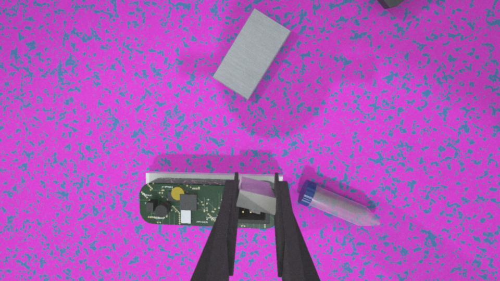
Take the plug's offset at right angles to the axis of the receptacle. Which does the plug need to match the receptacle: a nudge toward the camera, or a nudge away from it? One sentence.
It needs a nudge away from the camera.
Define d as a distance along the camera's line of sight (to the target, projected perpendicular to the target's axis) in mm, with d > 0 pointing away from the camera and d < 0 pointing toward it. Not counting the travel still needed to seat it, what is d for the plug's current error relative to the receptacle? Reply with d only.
-16.2
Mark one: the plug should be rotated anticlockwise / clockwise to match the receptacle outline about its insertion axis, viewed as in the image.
anticlockwise
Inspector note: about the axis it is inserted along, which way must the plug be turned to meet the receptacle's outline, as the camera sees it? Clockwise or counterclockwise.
counterclockwise
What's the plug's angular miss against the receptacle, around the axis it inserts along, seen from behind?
13 degrees clockwise
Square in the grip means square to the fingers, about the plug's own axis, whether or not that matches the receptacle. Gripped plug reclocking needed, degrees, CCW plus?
+13°
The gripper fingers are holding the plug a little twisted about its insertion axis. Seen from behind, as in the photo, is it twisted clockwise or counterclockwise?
Clockwise
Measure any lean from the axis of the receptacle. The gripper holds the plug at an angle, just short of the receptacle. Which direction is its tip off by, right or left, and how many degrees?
Left, 7 degrees
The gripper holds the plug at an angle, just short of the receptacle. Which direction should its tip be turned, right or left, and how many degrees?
Right, 7 degrees
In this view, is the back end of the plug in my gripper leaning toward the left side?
No
